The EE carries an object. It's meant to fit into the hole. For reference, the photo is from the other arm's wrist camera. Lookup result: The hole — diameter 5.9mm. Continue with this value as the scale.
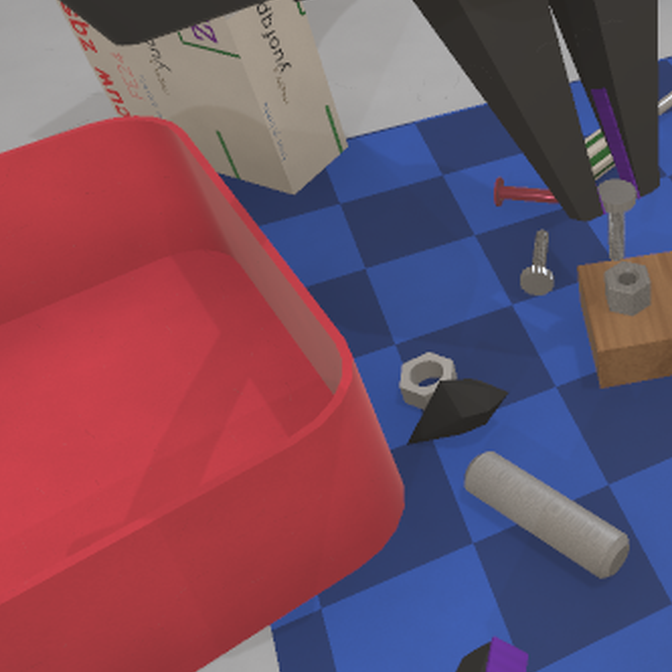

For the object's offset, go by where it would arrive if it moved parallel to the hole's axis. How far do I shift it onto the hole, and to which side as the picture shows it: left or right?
3 mm to the right
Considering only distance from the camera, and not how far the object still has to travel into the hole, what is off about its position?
It is too far from the camera
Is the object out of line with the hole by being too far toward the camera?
No
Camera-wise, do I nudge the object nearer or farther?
nearer
